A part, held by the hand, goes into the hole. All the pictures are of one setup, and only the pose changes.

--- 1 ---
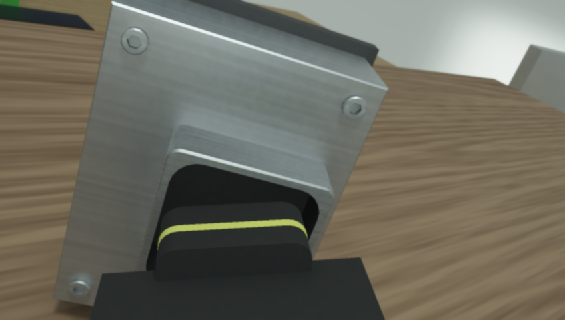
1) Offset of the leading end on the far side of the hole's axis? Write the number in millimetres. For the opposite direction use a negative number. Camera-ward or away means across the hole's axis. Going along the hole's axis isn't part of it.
2.4
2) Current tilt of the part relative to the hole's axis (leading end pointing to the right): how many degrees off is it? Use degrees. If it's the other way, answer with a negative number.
-2.5
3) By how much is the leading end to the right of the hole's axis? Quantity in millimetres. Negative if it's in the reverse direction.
0.4
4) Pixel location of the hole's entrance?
(231, 241)

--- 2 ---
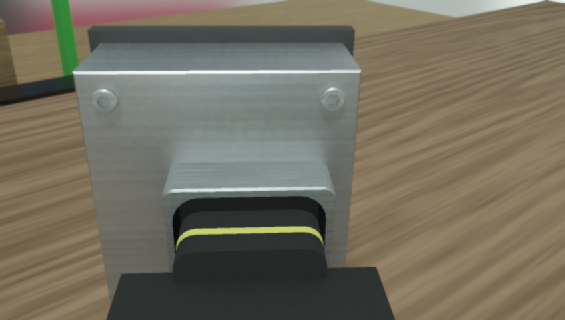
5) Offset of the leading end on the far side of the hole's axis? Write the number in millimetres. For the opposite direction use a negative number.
0.0
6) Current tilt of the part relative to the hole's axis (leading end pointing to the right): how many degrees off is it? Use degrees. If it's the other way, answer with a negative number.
0.0
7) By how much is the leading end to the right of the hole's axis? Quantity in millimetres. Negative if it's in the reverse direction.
0.0
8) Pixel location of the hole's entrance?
(250, 261)

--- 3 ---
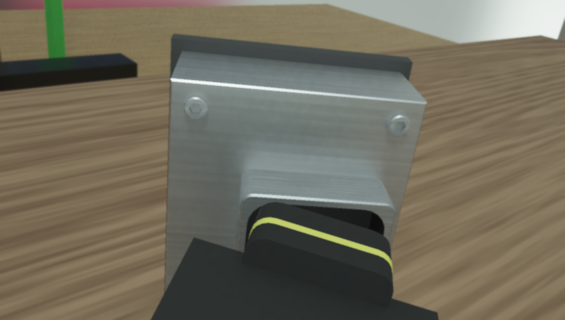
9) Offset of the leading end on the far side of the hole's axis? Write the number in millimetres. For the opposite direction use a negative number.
-6.7
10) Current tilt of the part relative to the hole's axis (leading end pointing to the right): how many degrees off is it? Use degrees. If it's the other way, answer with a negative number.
11.4
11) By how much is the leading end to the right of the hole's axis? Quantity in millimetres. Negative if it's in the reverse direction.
-0.1
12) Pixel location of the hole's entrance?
(310, 264)

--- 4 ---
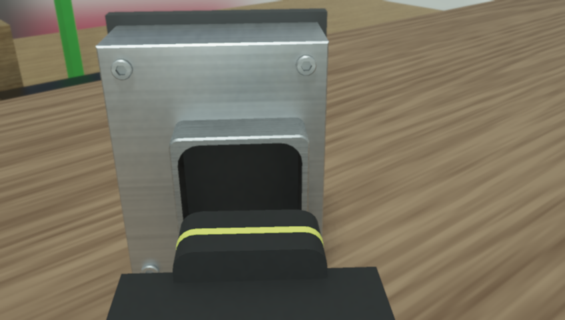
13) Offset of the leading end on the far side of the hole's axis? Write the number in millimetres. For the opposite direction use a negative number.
-1.2
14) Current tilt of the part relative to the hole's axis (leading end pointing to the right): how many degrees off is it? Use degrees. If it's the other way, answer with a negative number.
0.0
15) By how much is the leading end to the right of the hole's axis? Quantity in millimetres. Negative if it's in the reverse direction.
1.9
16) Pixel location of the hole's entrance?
(241, 199)

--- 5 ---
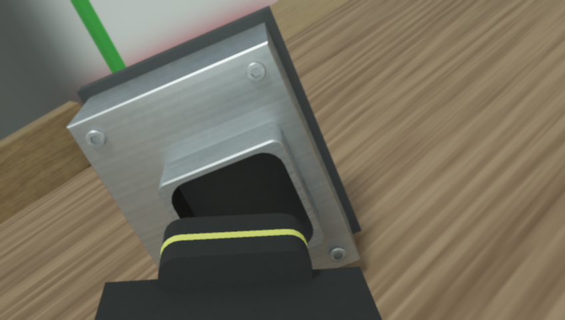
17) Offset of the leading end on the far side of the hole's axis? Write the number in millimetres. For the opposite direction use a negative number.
-5.6
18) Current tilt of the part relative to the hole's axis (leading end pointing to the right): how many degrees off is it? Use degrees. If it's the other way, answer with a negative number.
-3.1
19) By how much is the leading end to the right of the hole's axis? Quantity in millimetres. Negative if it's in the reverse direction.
-1.9
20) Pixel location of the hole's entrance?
(244, 216)

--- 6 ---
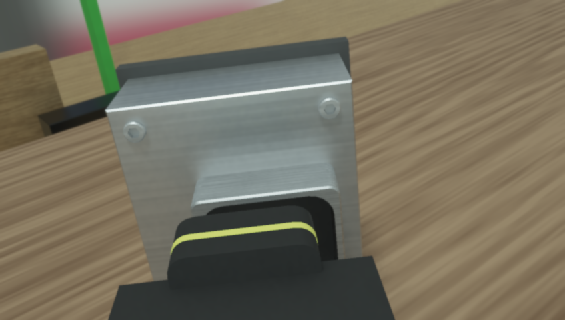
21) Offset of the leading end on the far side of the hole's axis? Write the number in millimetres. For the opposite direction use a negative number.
-8.5
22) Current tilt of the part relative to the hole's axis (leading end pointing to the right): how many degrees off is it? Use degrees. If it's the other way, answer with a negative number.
-1.6
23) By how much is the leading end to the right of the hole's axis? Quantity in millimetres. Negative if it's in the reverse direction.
-4.9
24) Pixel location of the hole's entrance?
(273, 256)

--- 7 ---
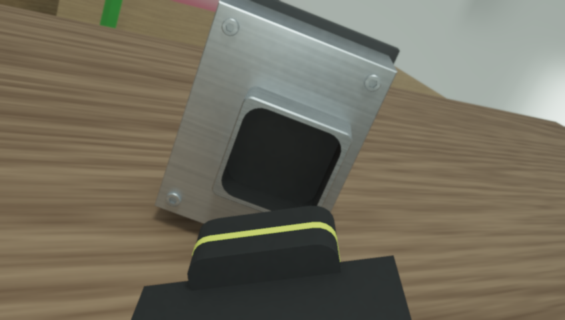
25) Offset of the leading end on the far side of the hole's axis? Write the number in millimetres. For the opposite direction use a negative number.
-1.8
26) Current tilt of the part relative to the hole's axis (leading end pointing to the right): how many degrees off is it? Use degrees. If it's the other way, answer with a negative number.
-3.3
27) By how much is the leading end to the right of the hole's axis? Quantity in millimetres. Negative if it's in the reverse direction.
2.8
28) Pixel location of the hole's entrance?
(280, 166)

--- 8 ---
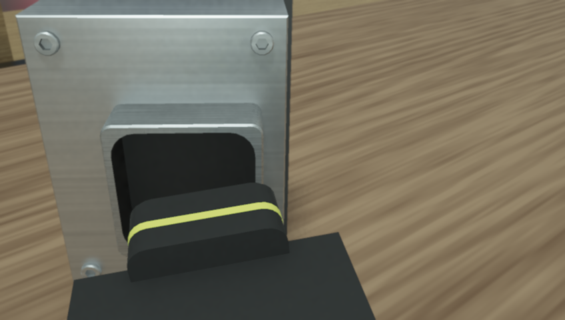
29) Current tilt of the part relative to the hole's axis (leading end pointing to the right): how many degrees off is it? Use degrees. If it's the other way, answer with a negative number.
-8.3
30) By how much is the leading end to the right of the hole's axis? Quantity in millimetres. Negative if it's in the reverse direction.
6.0
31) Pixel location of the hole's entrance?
(186, 195)
